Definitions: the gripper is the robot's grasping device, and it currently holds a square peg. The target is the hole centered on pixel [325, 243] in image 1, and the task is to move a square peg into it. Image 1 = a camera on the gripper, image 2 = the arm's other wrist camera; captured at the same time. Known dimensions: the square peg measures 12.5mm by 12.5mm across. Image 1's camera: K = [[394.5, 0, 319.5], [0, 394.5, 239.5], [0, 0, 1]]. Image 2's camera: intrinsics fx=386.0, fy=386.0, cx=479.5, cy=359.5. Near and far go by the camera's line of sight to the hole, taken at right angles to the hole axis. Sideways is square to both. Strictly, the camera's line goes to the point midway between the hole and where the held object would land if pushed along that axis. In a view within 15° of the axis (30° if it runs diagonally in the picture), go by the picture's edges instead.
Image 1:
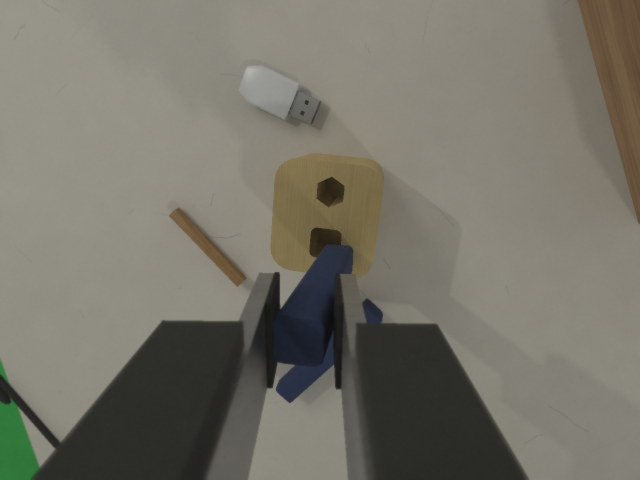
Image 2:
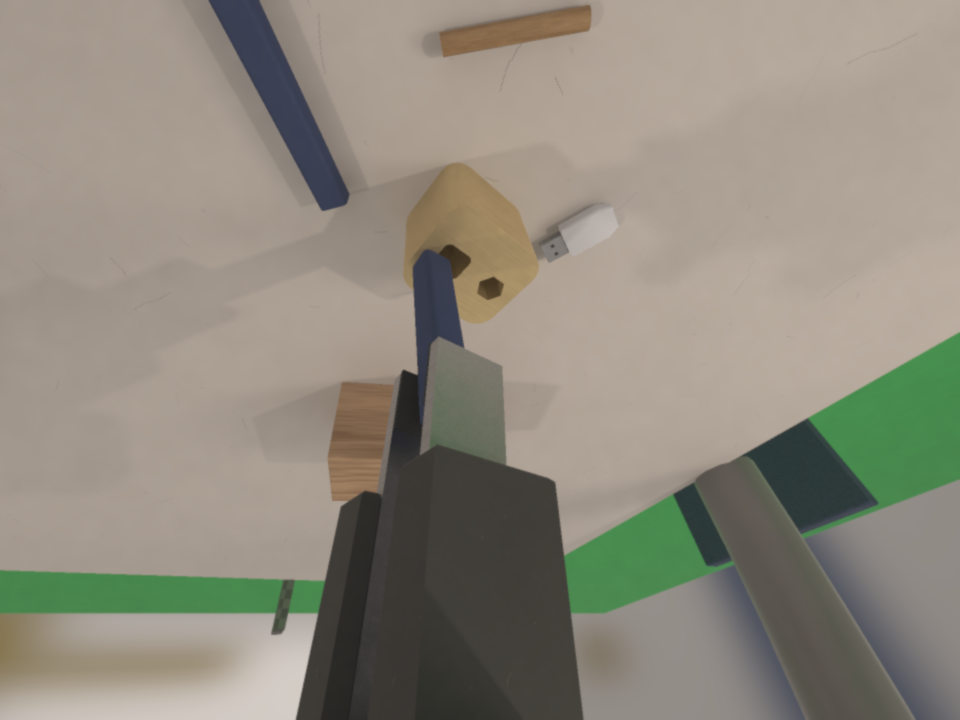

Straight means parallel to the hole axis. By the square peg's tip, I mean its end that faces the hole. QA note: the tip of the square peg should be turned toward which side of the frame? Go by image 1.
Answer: Left

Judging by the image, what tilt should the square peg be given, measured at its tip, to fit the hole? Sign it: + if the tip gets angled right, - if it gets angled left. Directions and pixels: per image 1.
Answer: -1.6°

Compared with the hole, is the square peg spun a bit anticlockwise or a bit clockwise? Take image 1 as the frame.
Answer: anticlockwise

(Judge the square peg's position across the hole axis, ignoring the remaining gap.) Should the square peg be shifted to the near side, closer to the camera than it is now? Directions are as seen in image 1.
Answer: Yes

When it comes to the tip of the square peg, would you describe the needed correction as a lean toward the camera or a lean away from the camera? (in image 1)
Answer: Toward

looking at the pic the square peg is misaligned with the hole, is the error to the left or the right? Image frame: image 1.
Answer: to the right

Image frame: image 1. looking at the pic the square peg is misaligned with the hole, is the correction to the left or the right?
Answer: to the left

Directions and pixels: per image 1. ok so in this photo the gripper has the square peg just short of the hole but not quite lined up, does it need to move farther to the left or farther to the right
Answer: farther to the left
